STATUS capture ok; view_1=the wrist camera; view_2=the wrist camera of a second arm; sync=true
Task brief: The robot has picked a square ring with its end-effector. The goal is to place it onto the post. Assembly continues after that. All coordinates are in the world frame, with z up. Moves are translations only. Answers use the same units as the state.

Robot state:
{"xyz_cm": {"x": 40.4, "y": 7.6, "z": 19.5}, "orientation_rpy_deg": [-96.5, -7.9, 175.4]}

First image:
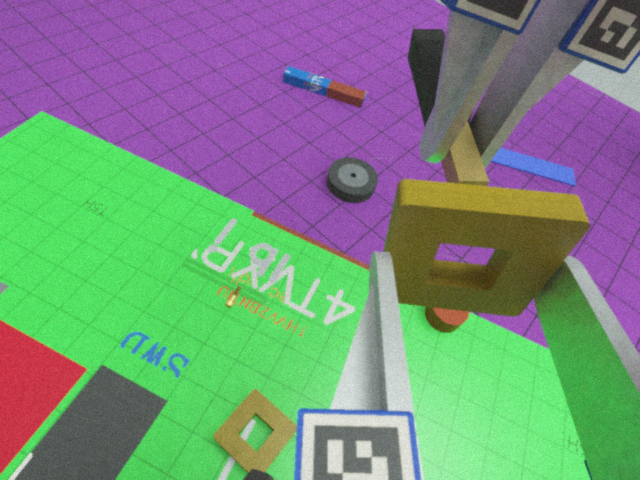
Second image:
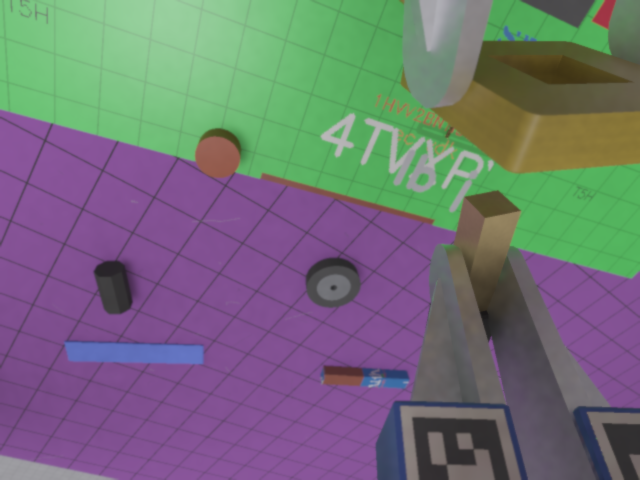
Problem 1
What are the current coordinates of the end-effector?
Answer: {"x": 40.4, "y": 7.6, "z": 19.5}
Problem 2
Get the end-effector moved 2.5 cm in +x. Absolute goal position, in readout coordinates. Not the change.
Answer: {"x": 42.9, "y": 7.6, "z": 19.5}
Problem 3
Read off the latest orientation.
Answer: [-96.5, -7.9, 175.4]
